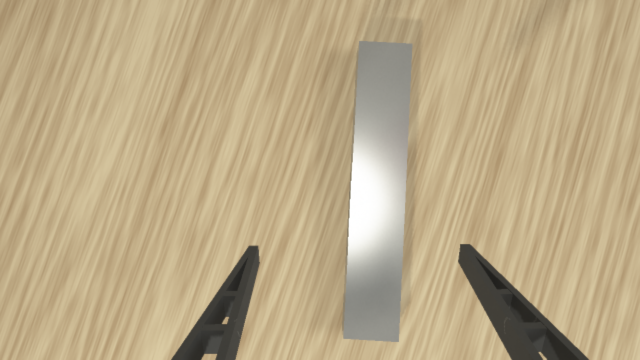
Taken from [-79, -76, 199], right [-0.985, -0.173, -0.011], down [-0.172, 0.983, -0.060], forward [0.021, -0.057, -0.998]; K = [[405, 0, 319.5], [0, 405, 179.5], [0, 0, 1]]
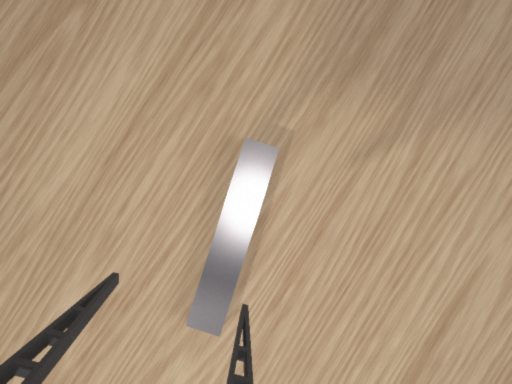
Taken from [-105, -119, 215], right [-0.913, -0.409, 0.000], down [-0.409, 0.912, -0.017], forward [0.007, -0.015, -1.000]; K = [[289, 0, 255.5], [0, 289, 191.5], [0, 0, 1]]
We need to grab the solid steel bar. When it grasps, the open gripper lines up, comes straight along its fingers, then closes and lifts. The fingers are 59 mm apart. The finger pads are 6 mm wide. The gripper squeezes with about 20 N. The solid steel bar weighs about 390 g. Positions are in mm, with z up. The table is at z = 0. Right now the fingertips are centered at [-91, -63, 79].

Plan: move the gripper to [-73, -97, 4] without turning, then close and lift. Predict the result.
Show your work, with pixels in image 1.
Open fingertips: [258, 160] and [380, 158]
Their height above the table: 4 mm
Way in: a finger hits the solid steel bar at [383, 173].
Answer: A finger hits the solid steel bar on the way in.
